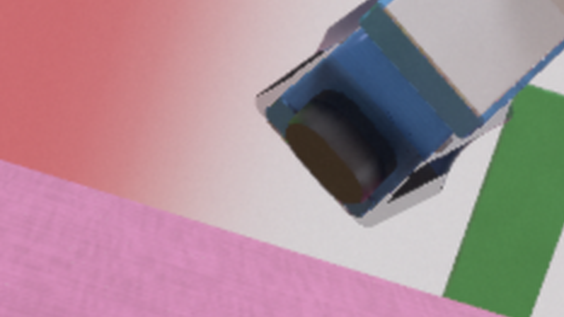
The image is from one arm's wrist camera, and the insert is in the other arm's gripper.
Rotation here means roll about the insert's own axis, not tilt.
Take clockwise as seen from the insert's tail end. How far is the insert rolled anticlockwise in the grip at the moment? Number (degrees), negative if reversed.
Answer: 5
